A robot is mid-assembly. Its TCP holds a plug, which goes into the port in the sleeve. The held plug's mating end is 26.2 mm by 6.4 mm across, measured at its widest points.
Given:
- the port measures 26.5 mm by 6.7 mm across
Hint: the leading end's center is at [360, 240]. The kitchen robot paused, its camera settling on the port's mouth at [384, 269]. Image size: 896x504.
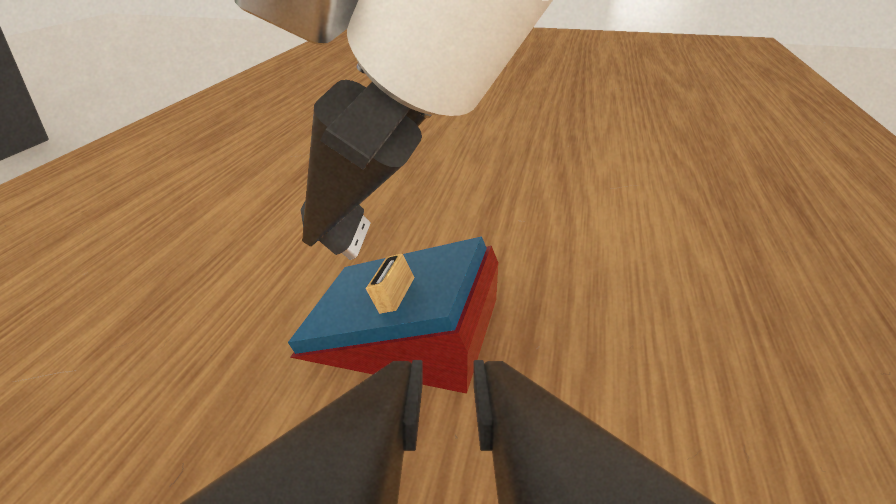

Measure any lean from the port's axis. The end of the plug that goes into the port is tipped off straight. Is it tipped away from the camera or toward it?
away

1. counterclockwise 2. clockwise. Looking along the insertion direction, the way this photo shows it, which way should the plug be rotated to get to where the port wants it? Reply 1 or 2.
1

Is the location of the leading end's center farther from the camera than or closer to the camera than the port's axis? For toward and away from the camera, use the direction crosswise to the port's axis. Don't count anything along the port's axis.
farther

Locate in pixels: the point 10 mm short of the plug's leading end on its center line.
[347, 228]

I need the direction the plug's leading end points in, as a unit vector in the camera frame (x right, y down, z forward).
[0.60, 0.60, 0.53]

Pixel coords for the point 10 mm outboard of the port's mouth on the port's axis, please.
[376, 254]

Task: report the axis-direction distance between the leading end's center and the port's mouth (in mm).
19

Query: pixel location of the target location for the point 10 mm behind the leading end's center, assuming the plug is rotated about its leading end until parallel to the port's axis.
[351, 224]

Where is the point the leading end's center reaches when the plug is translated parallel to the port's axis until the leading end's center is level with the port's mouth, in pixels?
[375, 269]

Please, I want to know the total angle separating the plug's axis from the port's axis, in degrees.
19.2
